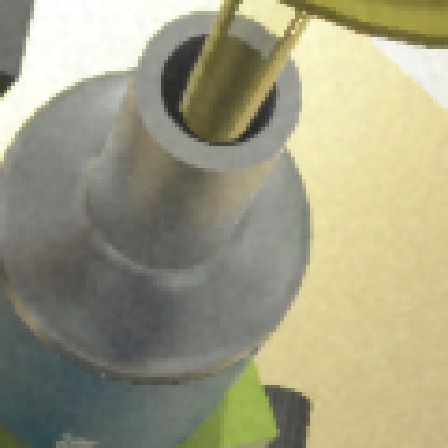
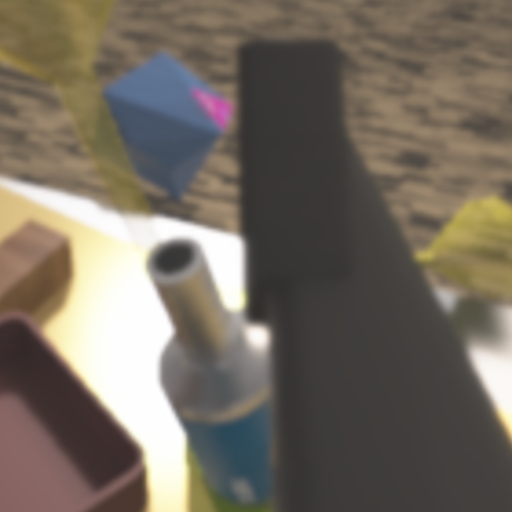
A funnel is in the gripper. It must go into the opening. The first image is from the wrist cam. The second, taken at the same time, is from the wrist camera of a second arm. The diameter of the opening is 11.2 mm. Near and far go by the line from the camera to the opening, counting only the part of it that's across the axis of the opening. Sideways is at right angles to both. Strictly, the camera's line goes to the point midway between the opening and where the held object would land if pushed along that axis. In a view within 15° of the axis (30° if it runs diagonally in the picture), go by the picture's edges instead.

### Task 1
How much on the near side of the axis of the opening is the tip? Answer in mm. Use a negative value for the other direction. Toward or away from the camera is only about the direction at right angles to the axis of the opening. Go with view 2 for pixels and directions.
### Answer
5.8

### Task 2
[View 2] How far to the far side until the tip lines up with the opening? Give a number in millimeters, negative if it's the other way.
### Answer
5.8

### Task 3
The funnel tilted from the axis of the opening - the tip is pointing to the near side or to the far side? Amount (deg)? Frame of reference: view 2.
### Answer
0.0°
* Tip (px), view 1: (216, 108)
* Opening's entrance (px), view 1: (219, 89)
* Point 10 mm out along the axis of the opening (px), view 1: (237, 51)
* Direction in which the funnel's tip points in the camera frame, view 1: [-0.26, 0.21, 0.94]
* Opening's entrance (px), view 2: (173, 257)
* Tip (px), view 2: (147, 243)
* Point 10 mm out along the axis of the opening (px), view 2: (161, 229)
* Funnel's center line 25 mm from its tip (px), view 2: (111, 162)
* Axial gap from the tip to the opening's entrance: 13.3 mm
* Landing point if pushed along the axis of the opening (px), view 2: (164, 280)
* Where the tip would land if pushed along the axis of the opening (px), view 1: (192, 156)
